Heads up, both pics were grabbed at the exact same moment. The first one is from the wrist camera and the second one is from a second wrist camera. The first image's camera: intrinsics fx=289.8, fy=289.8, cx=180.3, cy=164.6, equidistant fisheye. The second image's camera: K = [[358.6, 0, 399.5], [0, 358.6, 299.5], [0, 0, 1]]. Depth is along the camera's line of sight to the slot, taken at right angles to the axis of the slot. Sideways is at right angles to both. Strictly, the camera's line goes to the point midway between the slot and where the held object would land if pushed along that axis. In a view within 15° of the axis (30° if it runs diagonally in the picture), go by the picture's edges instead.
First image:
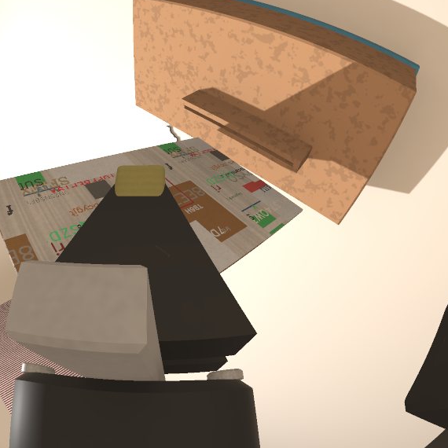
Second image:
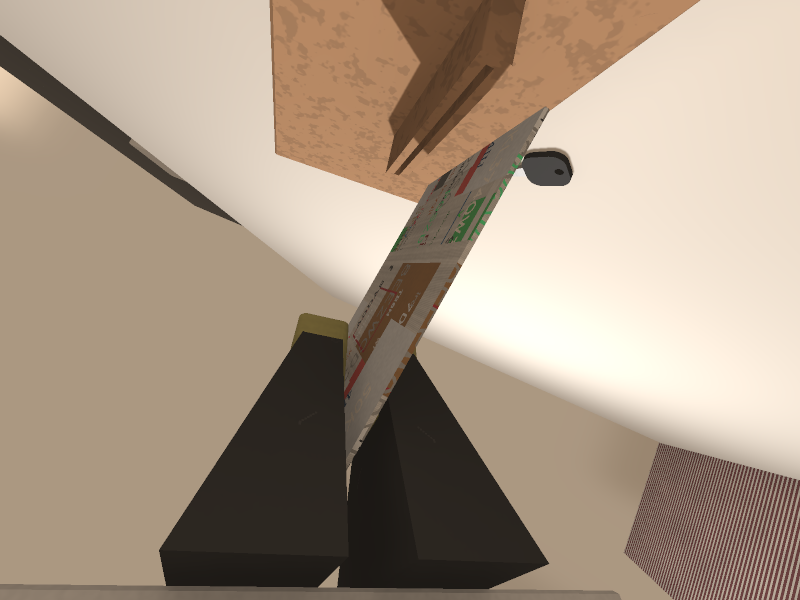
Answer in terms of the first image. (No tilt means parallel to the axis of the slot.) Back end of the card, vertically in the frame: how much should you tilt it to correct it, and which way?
14°, down
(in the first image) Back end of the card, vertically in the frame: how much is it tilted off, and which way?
14°, up
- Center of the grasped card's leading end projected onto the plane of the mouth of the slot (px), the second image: x=477, y=120
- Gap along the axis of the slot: 9 mm
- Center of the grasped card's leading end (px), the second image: x=469, y=158
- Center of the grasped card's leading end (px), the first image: x=246, y=170
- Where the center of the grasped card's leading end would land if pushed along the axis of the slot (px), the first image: x=257, y=159
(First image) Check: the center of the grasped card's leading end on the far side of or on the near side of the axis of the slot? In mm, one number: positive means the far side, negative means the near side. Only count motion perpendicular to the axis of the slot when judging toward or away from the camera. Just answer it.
0
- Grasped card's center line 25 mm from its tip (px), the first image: x=202, y=187
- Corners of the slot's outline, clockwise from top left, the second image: x=484, y=66, x=492, y=70, x=399, y=174, x=394, y=173
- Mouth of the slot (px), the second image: x=429, y=136
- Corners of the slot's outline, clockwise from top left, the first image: x=185, y=105, x=292, y=162, x=290, y=166, x=185, y=108
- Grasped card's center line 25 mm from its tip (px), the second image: x=413, y=256
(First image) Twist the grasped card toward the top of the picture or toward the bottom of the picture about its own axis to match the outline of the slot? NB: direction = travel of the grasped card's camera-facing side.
Down
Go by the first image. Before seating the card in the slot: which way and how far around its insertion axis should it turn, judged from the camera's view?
clockwise 2°
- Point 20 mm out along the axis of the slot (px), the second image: x=413, y=211
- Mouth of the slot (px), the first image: x=234, y=132
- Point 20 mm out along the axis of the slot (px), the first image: x=204, y=155
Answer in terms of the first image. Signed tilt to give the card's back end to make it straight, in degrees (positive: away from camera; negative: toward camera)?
+10°
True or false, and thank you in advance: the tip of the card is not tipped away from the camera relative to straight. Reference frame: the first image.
False
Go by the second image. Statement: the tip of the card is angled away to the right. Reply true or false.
true
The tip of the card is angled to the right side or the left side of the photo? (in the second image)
It is angled to the right side.
